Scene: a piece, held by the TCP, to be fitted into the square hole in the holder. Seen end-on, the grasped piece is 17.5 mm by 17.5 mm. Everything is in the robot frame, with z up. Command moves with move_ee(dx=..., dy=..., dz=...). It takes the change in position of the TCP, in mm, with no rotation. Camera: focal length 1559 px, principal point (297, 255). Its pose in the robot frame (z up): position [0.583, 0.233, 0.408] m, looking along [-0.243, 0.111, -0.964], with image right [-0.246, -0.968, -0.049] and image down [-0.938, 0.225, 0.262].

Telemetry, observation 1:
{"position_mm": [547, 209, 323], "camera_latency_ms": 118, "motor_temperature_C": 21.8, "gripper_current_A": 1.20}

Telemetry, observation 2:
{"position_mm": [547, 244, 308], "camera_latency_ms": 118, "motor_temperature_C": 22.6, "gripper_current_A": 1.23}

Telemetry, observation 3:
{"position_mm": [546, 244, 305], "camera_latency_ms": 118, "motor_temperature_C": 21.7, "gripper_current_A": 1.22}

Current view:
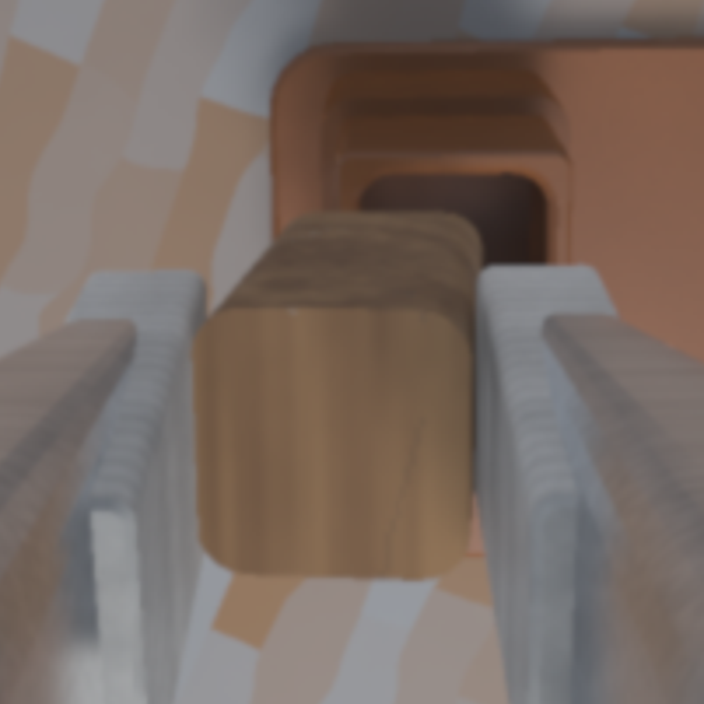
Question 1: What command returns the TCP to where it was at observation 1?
move_ee(dx=1, dy=-35, dz=18)
